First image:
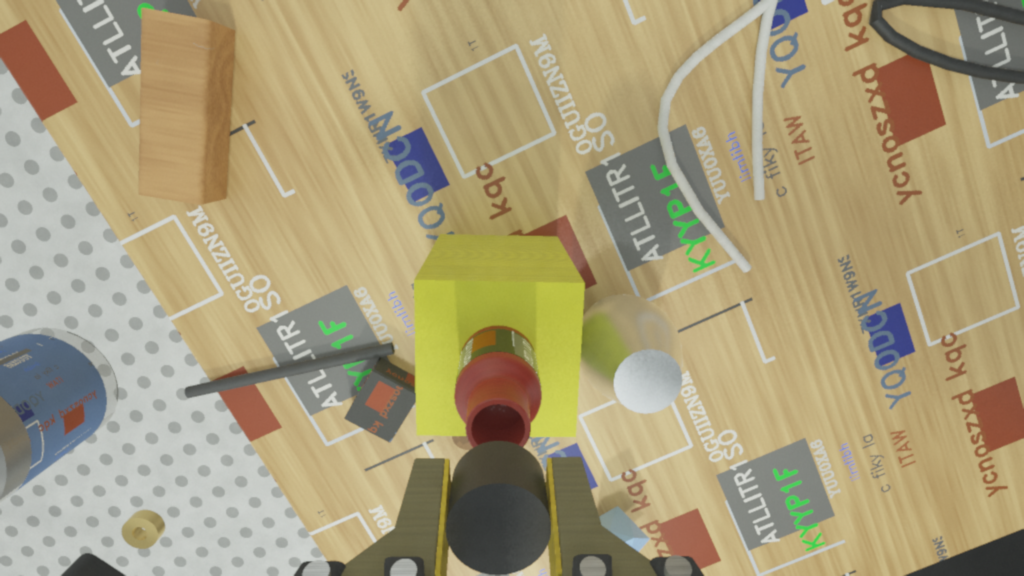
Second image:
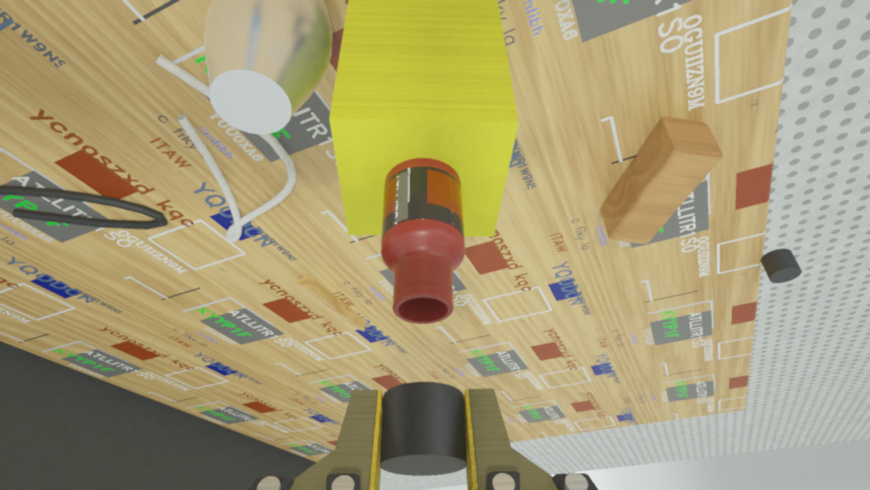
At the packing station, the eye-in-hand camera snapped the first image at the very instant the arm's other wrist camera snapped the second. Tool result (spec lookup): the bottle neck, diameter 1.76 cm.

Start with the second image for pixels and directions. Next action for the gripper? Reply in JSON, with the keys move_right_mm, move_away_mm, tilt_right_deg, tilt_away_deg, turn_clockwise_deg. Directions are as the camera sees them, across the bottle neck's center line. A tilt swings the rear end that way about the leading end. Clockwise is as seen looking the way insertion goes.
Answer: {"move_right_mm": 0.0, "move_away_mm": 0.0, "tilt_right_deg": 0, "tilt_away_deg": 0, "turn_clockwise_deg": 0}
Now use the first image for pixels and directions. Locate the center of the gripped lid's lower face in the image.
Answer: (498, 482)
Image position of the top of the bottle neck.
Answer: (498, 429)
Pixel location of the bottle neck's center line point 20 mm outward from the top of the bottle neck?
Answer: (498, 469)
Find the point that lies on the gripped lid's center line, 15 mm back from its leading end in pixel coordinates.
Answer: (498, 524)
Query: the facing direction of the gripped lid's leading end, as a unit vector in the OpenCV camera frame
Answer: [-0.02, -0.24, 0.97]
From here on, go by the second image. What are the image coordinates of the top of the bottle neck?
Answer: (423, 310)
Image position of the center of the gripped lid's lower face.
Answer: (423, 396)
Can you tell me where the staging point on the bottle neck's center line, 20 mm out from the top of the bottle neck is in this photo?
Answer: (423, 376)
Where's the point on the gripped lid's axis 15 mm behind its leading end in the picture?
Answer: (423, 457)
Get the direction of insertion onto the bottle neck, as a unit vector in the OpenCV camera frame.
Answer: [-0.02, -0.80, 0.60]
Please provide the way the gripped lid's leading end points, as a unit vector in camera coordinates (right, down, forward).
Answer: [-0.01, -0.81, 0.59]
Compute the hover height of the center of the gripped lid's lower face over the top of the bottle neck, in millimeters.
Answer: 25 mm
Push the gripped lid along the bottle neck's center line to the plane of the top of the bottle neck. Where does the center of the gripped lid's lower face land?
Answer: (423, 310)
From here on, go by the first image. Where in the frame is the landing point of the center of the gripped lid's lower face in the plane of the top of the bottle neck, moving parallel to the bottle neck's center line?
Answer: (498, 428)
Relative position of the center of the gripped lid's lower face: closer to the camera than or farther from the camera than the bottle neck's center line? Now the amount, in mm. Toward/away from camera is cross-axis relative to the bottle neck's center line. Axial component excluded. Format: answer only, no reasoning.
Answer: 0 mm
